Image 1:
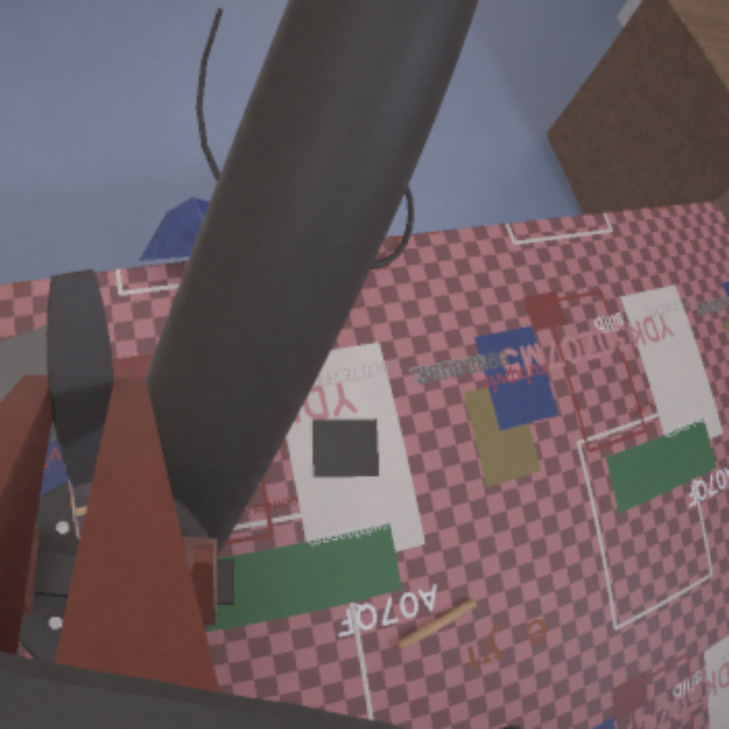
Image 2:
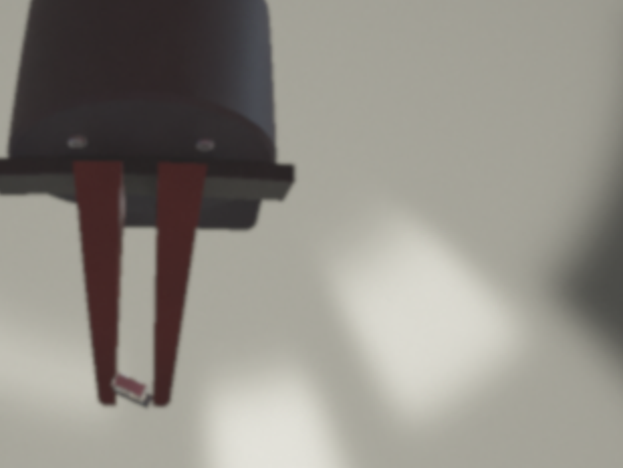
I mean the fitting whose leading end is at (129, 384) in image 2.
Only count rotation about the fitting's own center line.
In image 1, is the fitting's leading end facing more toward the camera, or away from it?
Away
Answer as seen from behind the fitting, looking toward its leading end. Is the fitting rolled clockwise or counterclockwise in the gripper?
Counterclockwise
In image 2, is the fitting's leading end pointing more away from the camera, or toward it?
Toward
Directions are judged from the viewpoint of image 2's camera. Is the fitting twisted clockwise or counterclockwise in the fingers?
Clockwise
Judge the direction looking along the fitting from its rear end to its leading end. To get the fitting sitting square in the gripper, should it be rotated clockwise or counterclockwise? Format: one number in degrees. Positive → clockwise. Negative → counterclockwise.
+24.0
